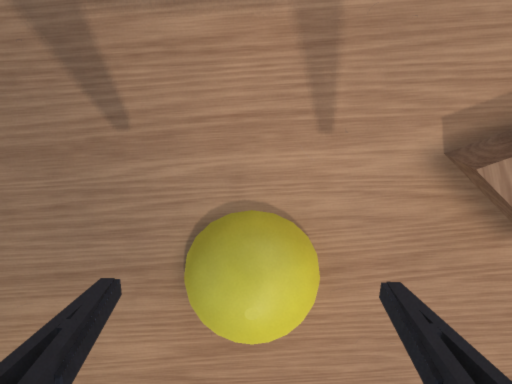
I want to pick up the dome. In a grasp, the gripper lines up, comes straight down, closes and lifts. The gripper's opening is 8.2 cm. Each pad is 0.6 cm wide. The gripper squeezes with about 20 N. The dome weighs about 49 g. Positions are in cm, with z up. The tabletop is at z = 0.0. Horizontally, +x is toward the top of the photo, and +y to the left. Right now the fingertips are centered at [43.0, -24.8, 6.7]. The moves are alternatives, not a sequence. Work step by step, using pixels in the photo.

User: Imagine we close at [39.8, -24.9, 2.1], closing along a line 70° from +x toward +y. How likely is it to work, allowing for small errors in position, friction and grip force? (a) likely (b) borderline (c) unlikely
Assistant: Open fingertips: [169, 264] and [337, 318]
Their height above the table: 2.1 cm
Way in: clear.
The fingers overlap it by 1.3 cm from their tips.
They meet a corner or a slope.
That's too steep for friction to hold.
Answer: c

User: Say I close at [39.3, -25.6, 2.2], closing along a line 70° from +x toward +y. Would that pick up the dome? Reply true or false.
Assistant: Open fingertips: [183, 276] and [351, 329]
Their height above the table: 2.2 cm
Way in: clear.
The fingers overlap it by 1.2 cm from their tips.
They meet a corner or a slope.
That's too steep for friction to hold.
Answer: false

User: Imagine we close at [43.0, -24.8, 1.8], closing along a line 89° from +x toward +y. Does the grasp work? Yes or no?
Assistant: Open fingertips: [157, 224] and [345, 226]
Their height above the table: 1.8 cm
Way in: clear.
Between the pads: nothing. They close 0.3 cm to the side of it.
Answer: No

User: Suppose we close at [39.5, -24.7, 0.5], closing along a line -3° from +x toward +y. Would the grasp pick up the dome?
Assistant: Open fingertips: [247, 347] and [254, 202]
Their height above the table: 0.5 cm
Way in: clear.
The fingers overlap it by 2.9 cm from their tips.
Width at the pads: 6.6 cm
Once gripped, the pads press on it about 15° from head-on.
Weight: about 49 g
Center of mass: [252, 286], 0.1 cm horizontally from the middle of where it's gripped
The pads can hold that.
Answer: Yes.
